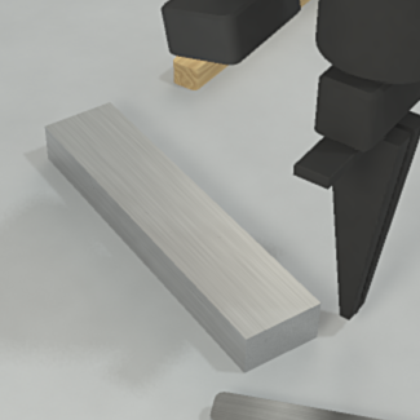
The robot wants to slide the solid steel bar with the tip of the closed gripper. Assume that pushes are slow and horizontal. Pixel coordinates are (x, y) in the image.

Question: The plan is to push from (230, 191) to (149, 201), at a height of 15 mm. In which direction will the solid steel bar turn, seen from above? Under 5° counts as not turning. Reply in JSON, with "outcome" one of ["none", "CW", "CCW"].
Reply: {"outcome": "CCW"}
